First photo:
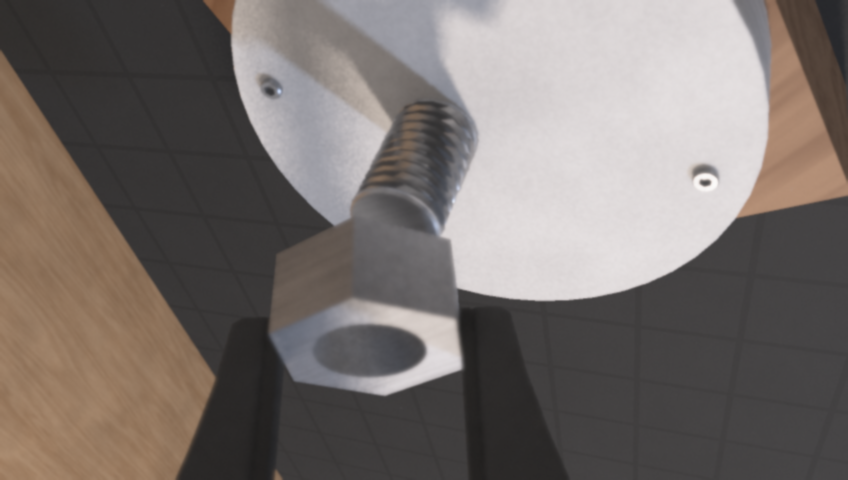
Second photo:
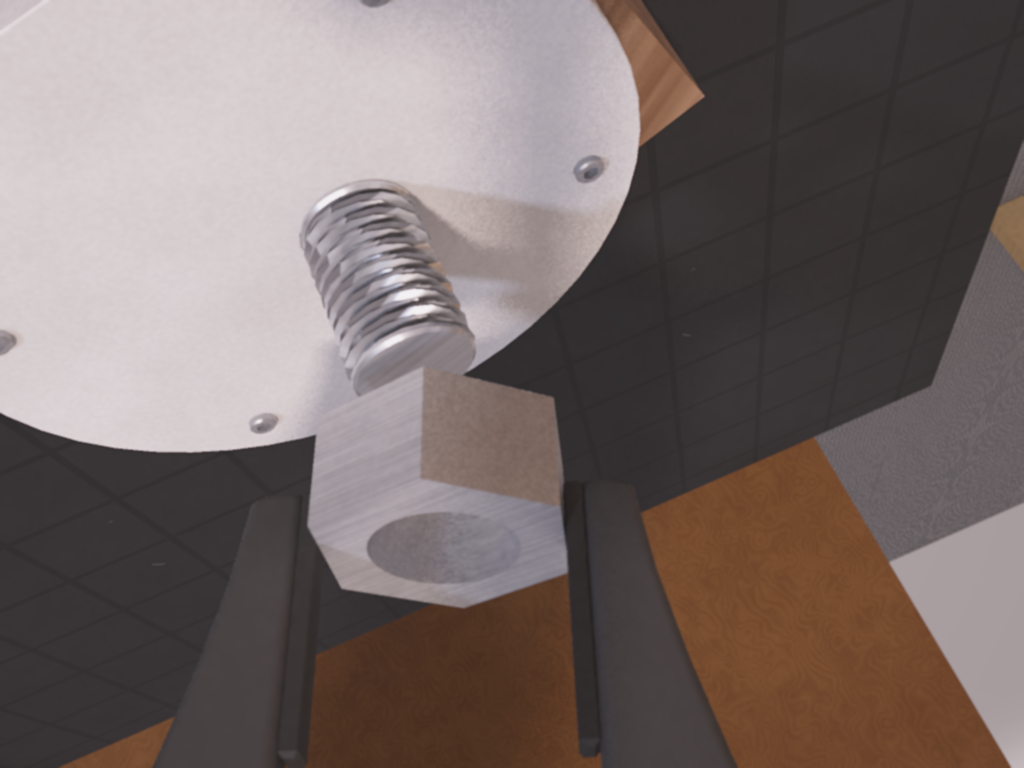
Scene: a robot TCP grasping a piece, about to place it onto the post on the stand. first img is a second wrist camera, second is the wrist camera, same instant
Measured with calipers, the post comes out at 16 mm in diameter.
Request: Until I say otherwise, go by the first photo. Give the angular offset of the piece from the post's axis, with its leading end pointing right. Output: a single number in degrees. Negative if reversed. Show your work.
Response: Leading end at (371, 272)
10 mm back along its center line: (370, 330)
If it were straight, that would be at (347, 324)
The difference has a component of 23.4 px right
At about 6.86 px/mm, that's 23.4 / 6.86 = 3.4 mm
Its back end leans asin(3.4 / 10) = 20° that way, so its leading end points left
So: -20
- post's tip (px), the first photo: (393, 225)
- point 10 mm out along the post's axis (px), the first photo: (372, 271)
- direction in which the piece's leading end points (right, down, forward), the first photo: [-0.03, -0.81, 0.59]
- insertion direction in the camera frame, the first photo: [0.31, -0.72, 0.62]
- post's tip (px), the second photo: (416, 370)
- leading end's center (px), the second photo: (445, 442)
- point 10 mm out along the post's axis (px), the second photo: (444, 440)
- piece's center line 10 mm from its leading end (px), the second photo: (444, 520)
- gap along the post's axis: 10.3 mm
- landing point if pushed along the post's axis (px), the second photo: (417, 370)
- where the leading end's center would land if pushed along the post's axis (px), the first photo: (393, 225)
